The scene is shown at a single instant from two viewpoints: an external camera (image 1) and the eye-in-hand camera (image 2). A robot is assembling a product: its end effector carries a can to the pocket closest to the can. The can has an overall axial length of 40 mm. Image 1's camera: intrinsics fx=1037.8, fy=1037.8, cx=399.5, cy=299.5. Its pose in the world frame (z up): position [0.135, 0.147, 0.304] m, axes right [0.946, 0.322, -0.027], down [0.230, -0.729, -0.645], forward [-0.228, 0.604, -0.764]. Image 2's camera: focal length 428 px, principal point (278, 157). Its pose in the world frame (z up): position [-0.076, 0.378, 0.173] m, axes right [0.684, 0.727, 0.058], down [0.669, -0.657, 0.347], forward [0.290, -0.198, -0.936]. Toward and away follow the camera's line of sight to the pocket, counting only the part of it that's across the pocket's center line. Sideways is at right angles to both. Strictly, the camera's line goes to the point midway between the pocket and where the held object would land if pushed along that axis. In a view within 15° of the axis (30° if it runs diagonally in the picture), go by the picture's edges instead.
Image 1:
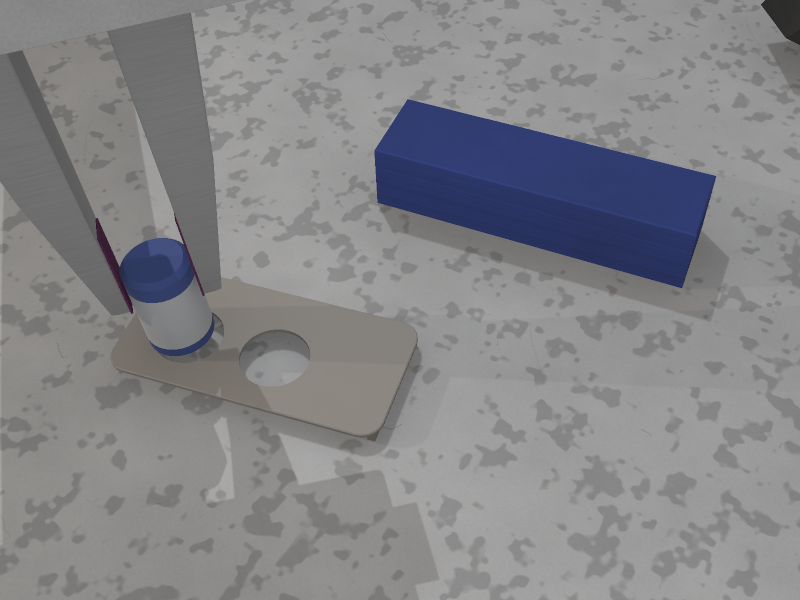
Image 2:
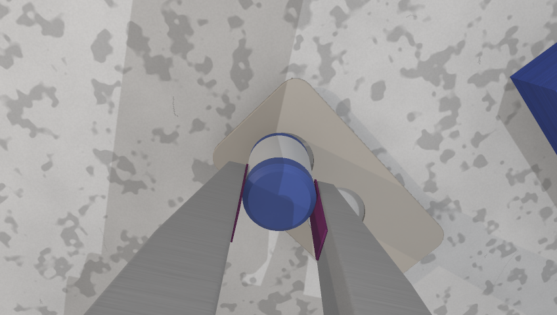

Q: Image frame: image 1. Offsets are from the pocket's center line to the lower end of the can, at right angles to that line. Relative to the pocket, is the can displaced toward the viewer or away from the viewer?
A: Away from the viewer
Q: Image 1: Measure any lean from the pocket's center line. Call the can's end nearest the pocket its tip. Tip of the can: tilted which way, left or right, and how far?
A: 3.5° to the right
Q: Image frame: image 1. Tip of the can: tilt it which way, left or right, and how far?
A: 3.5° to the left
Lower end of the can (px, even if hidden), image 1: (182, 332)
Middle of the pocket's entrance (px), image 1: (189, 334)
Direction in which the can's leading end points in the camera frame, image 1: [0.09, 0.64, 0.77]
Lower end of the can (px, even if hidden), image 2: (279, 159)
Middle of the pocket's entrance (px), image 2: (283, 162)
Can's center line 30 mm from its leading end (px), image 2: (279, 188)
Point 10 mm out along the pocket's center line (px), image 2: (284, 171)
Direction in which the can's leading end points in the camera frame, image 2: [0.00, -0.33, 0.94]
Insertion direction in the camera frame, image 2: [-0.06, -0.35, 0.94]
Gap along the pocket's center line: 0.8 mm
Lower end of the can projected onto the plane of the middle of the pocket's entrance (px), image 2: (279, 159)
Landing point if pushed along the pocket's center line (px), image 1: (183, 334)
